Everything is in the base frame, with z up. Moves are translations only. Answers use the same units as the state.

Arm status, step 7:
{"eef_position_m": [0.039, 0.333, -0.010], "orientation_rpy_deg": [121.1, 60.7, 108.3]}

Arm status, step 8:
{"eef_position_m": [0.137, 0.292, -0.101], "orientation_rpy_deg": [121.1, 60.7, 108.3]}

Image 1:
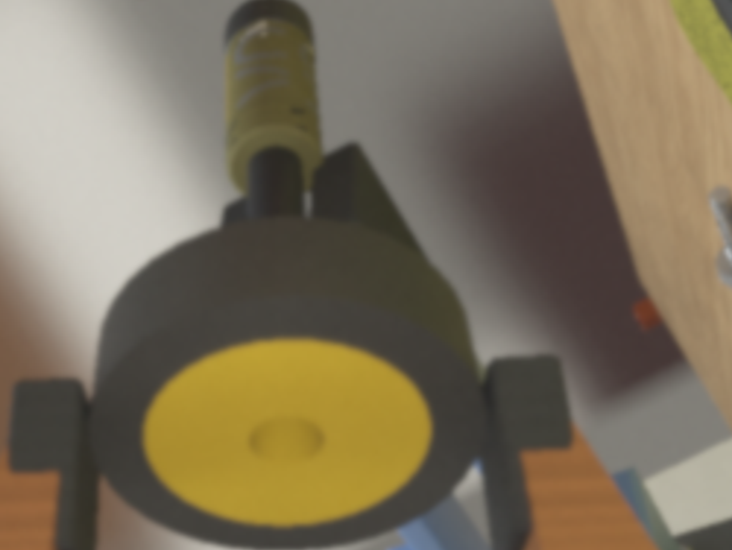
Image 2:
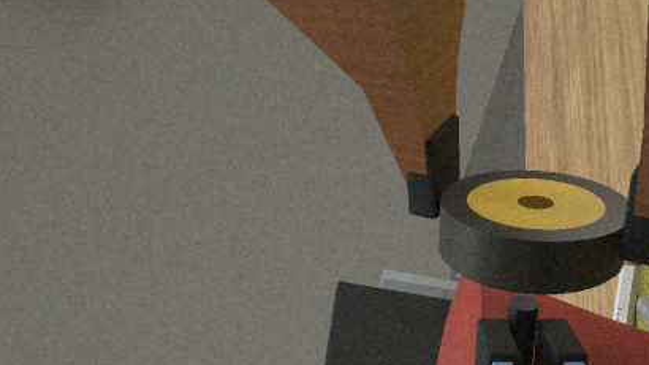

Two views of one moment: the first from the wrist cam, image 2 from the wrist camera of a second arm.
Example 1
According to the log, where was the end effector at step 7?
[0.039, 0.333, -0.010]
